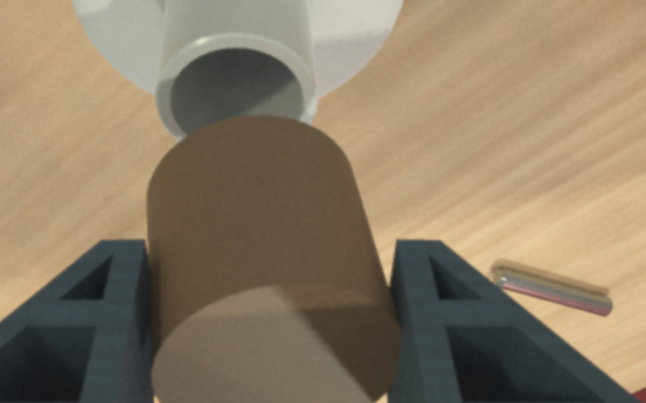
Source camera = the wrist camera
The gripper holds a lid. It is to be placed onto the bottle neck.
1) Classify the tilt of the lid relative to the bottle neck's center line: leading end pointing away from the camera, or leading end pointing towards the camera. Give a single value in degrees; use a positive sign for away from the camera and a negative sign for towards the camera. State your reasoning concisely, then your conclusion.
If it were straight, the lid would be seen about 45° from end-on
It's seen about 42° from end-on
Its rear end leans 45 - 42 = 3° towards the camera, so its leading end points away from the camera
Answer: 3

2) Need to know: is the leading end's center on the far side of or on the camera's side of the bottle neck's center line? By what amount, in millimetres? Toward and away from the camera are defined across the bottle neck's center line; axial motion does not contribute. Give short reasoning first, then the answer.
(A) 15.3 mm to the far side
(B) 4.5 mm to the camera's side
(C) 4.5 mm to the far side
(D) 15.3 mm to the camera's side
Leading end at (251, 198), bottle neck at (237, 103)
Gap along the axis ≈ 10.7 mm
Pushed straight on, it lands at (250, 133)
Its miss has a component of 30.3 px away from the camera
Scale that way ≈ 6.75 px/mm
Offset = 30.3 / 6.75 = 4.5 mm
Answer: C
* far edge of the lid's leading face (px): (251, 269)
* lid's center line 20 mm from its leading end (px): (275, 343)
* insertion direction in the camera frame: [-0.02, -0.71, 0.71]
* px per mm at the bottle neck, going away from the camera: 7.0
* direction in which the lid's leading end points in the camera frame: [-0.13, -0.67, 0.73]
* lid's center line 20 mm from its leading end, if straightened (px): (253, 350)
